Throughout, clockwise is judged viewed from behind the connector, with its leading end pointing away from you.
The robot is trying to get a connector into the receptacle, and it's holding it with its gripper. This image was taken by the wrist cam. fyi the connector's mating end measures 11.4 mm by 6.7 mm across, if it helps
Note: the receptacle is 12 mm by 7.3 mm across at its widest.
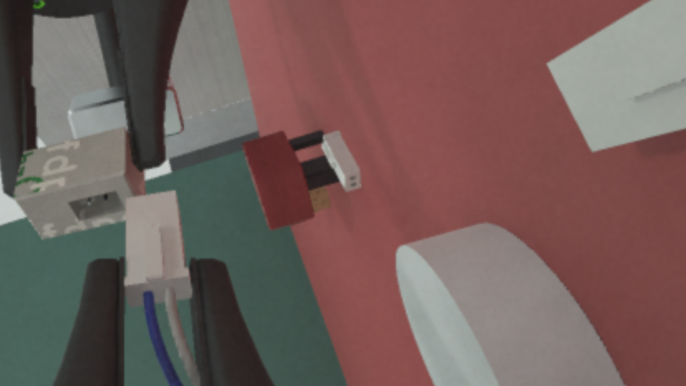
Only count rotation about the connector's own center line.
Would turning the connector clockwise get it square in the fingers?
yes
